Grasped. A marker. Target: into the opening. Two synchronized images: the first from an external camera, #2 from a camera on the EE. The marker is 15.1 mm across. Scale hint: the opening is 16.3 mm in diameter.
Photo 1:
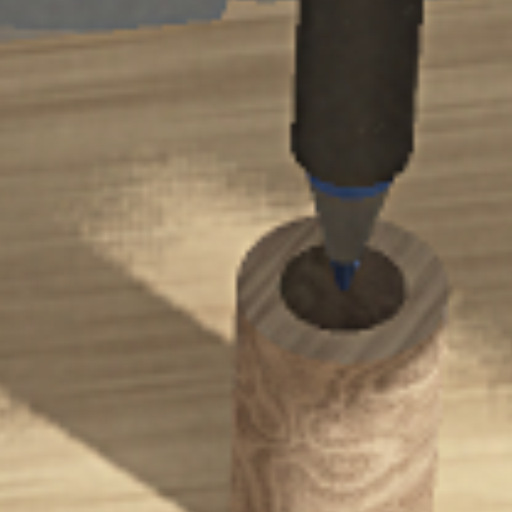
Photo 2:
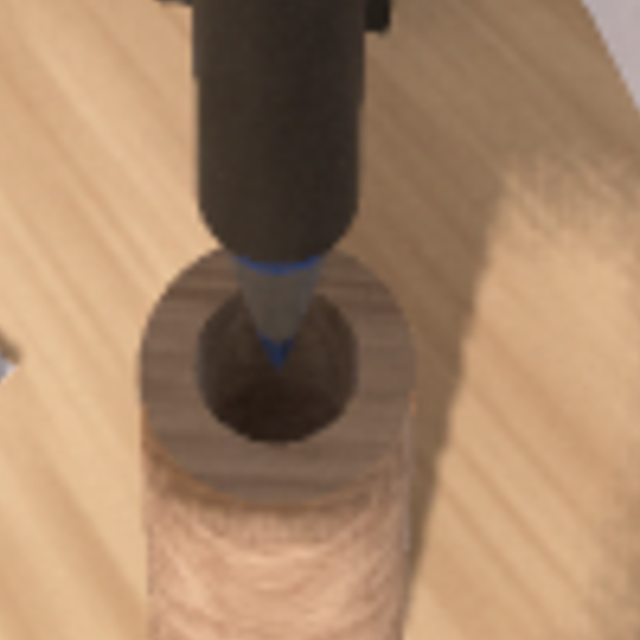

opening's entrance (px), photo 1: (342, 286)
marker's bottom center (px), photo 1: (343, 285)
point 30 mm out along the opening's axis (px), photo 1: (352, 113)
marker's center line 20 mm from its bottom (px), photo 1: (350, 171)
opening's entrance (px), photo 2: (276, 360)
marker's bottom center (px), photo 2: (277, 359)
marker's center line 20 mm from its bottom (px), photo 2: (278, 221)
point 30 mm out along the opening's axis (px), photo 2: (276, 147)
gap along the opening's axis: 0.2 mm
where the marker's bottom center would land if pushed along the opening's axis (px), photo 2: (277, 360)
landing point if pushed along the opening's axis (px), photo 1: (342, 286)
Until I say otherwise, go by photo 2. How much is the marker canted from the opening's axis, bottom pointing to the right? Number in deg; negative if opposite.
0
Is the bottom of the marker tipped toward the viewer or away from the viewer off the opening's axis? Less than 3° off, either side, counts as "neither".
neither
